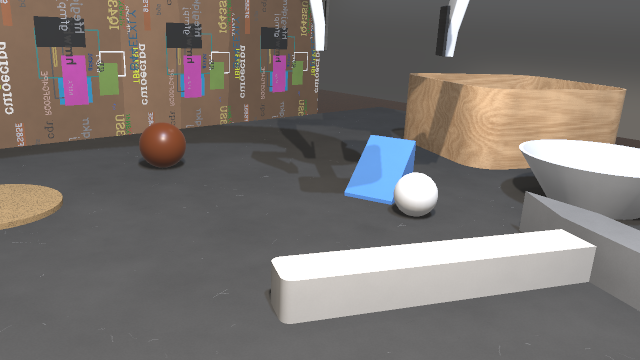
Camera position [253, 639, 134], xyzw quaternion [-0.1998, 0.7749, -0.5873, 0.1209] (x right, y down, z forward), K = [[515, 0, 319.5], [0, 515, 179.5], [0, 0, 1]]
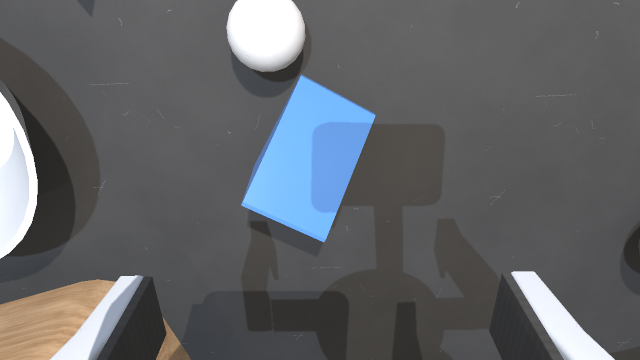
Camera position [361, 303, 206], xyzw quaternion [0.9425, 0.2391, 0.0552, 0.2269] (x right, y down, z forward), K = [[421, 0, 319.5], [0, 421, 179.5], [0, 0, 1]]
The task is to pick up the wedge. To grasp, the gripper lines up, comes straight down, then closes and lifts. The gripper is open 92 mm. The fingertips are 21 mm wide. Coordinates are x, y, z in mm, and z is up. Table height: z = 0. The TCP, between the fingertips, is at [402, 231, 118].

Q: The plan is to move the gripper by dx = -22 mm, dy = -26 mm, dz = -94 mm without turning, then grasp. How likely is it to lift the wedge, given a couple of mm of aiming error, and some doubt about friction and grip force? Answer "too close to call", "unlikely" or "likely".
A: too close to call

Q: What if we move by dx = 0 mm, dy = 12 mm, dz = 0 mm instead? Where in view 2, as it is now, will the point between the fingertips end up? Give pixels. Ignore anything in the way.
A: [348, 274]

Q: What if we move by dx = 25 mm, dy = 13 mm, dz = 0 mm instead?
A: [427, 306]

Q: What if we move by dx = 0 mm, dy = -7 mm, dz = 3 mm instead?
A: [314, 329]
